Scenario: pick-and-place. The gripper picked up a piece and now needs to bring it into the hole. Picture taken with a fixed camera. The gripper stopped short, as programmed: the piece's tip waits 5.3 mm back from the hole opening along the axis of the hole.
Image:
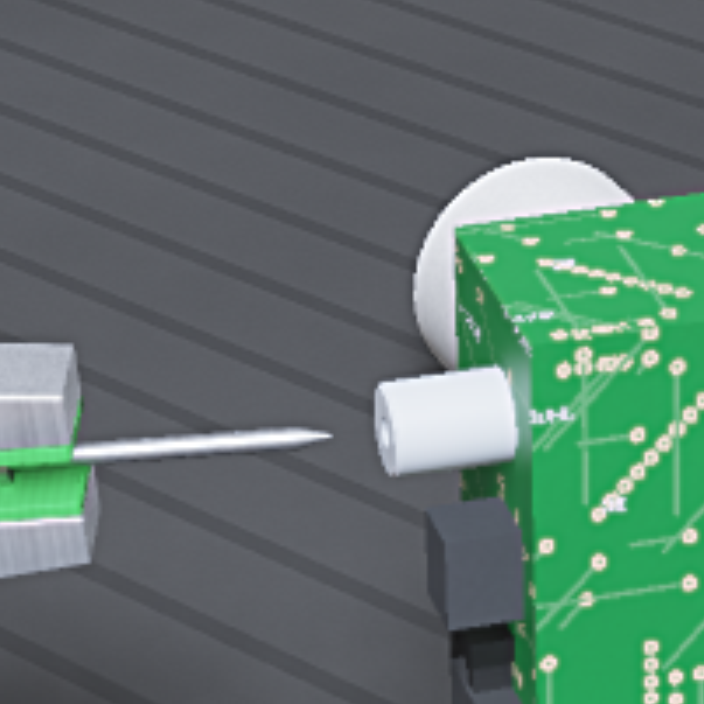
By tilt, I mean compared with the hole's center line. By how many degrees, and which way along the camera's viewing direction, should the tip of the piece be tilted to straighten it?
15.6° away from the camera

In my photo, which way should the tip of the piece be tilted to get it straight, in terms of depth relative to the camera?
Away from the camera

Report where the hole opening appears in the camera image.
(384, 431)

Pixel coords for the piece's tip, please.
(330, 435)

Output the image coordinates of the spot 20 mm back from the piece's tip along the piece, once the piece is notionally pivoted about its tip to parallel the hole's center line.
(100, 469)

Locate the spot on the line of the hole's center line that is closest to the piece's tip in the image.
(324, 440)

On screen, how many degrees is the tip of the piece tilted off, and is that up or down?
3.9°, down

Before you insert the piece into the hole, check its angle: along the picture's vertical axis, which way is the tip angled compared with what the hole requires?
Down

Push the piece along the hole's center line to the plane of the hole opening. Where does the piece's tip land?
(390, 427)
